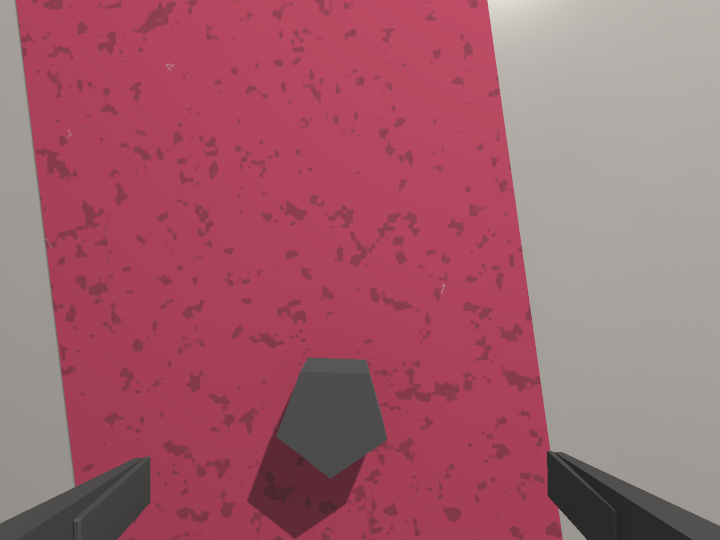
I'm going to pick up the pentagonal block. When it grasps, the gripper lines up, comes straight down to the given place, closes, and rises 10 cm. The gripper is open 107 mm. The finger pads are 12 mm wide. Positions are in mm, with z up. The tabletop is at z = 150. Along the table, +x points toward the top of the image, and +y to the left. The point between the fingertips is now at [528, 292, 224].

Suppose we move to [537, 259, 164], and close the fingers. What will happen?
A finger hits the pentagonal block on the way in.
